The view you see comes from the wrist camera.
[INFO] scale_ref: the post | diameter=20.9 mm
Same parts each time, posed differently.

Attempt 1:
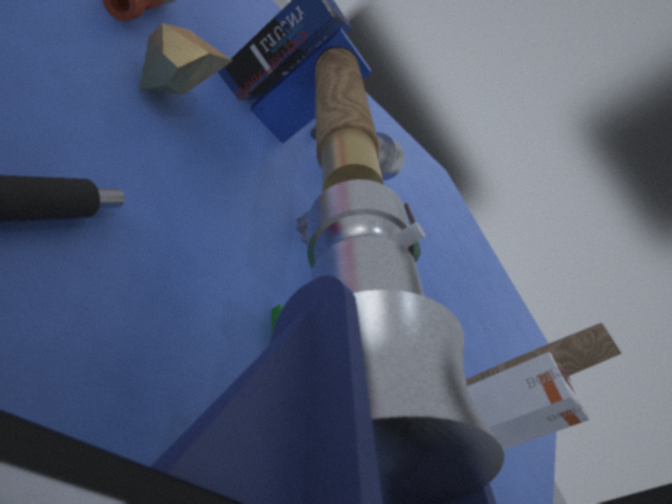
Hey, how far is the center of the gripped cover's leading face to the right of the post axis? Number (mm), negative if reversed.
-0.2

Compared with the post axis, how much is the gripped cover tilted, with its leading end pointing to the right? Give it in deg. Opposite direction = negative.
0

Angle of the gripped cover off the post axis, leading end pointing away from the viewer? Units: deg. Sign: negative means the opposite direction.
0

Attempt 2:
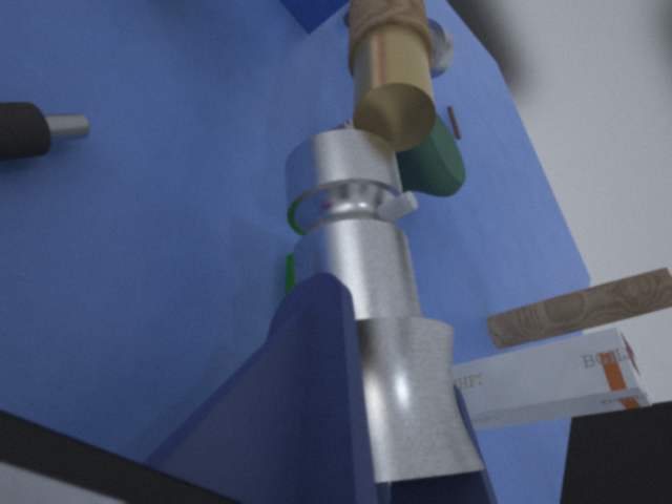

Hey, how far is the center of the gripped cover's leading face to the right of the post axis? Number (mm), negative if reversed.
-14.0

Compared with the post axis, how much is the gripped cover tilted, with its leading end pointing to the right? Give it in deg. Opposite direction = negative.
-7

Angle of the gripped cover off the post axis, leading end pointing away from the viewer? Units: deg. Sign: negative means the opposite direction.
-9

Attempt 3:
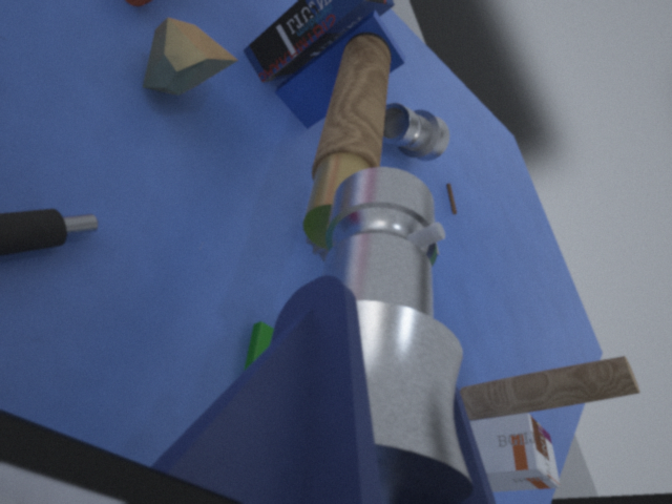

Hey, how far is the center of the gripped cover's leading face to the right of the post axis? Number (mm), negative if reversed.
13.6

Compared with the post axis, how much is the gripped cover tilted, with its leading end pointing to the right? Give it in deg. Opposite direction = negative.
0

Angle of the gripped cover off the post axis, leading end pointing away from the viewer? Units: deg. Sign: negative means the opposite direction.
0

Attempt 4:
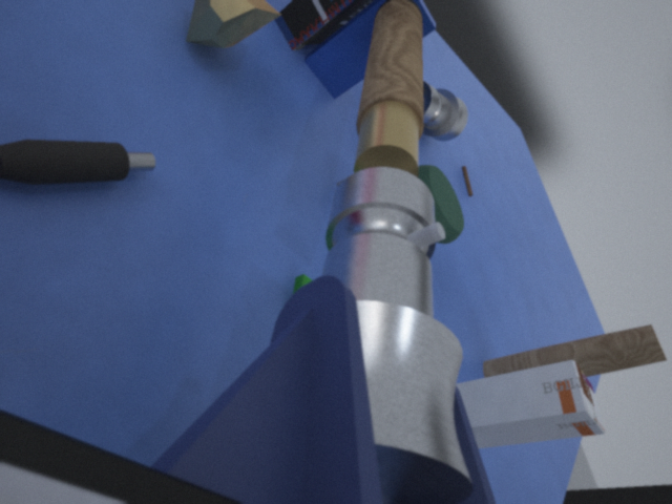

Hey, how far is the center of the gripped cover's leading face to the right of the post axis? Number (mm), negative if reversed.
0.0

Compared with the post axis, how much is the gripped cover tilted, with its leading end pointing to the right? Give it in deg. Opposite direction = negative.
0

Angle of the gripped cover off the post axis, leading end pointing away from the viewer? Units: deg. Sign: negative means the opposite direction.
0

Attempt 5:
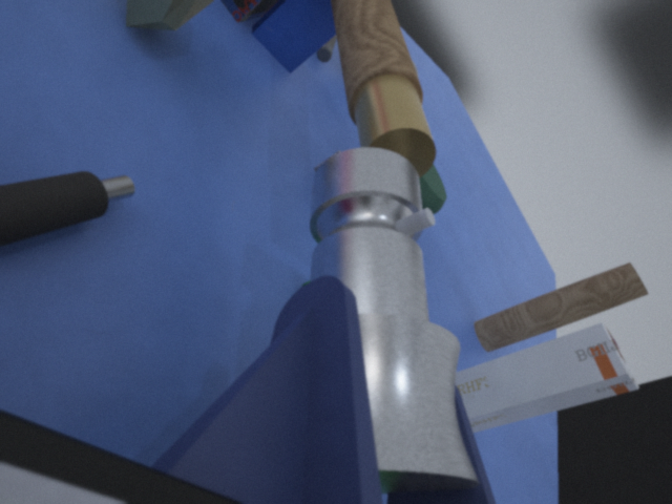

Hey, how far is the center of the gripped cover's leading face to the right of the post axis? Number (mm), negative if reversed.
-11.0

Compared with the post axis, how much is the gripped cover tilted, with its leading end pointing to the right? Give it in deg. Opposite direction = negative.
7

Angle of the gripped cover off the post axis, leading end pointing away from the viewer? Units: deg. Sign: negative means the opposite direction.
-3
